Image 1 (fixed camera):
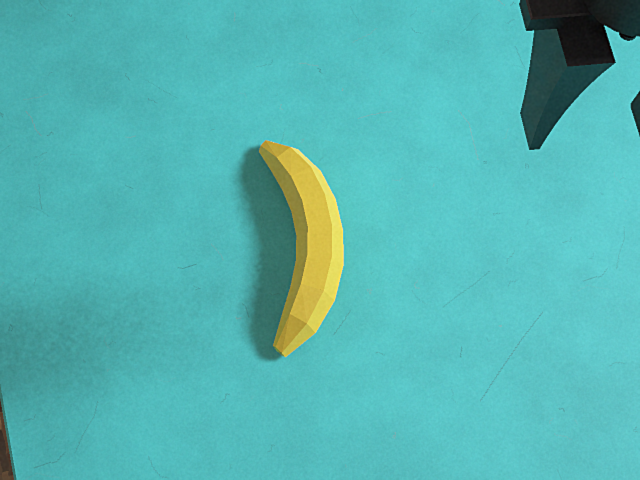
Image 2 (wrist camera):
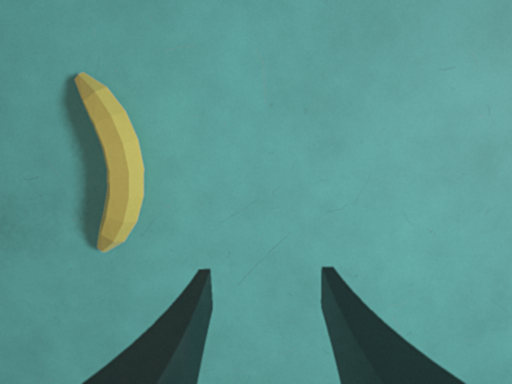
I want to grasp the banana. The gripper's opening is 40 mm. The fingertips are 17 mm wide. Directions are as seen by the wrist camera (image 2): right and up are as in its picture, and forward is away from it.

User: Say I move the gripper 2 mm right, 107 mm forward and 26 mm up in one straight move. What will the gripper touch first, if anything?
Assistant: Nothing

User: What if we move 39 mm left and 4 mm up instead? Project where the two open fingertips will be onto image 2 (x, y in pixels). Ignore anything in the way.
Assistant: [105, 275] and [213, 274]

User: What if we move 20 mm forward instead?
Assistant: [217, 275] and [312, 273]

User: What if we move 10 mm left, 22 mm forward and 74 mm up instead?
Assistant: [195, 101] and [288, 98]
